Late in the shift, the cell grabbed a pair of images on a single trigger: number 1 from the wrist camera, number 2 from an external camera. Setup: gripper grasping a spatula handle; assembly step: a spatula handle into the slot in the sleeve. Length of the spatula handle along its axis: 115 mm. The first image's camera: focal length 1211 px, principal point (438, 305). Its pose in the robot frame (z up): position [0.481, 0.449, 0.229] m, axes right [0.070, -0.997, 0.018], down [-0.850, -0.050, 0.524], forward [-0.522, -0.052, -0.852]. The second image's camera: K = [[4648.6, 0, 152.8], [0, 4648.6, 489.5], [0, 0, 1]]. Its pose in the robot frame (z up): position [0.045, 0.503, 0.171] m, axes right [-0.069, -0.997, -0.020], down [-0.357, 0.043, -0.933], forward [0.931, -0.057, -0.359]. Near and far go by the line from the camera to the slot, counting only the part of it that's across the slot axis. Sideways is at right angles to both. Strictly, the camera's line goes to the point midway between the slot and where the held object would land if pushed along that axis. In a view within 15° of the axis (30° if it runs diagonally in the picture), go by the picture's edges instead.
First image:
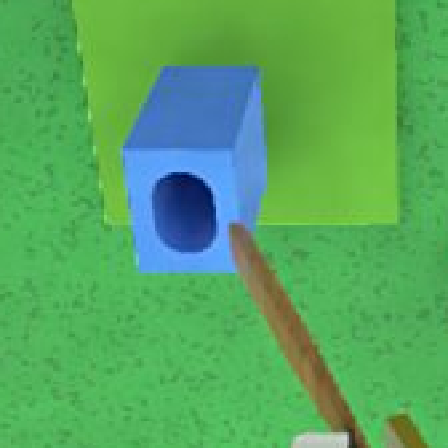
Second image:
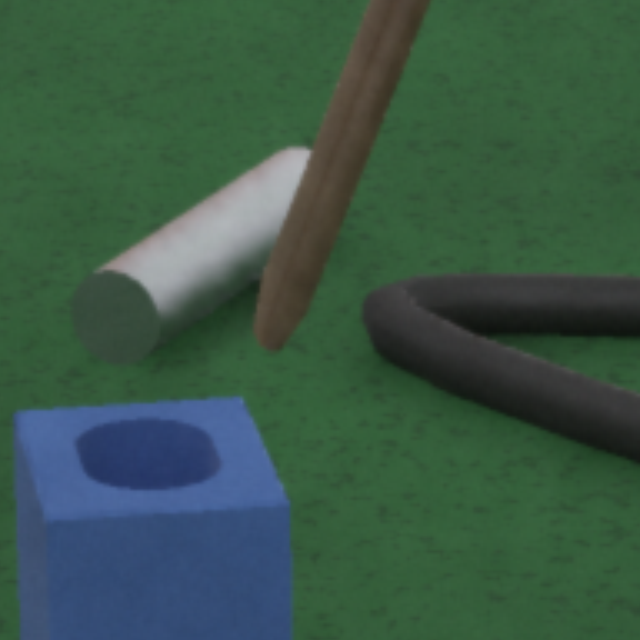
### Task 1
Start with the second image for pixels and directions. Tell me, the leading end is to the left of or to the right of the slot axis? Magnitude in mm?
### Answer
Right, 9.4 mm

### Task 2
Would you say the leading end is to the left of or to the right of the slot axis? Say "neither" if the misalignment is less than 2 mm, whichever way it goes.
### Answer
Right

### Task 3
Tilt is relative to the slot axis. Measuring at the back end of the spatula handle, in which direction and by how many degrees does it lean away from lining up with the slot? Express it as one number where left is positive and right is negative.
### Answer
-21°

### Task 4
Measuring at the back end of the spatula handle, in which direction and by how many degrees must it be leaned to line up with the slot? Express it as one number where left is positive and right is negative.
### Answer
+21°

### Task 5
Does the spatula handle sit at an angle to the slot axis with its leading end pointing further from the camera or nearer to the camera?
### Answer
Nearer

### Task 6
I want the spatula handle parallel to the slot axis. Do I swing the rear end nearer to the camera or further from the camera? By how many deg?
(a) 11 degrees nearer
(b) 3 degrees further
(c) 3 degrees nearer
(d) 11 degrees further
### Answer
c
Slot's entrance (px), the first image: (184, 213)
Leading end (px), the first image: (233, 234)
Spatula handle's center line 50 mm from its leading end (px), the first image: (328, 399)
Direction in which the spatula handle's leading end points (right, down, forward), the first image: [-0.39, -0.49, 0.78]
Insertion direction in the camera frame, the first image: [-0.02, -0.52, 0.85]
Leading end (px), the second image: (266, 340)
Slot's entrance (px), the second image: (147, 453)
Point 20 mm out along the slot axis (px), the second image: (142, 208)
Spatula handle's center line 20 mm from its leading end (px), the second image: (359, 104)
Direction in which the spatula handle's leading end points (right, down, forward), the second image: [-0.35, 0.89, 0.29]
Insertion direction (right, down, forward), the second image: [0.02, 0.93, 0.36]
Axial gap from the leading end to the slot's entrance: 8.5 mm
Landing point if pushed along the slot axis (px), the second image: (267, 443)
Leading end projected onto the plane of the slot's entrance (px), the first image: (240, 211)
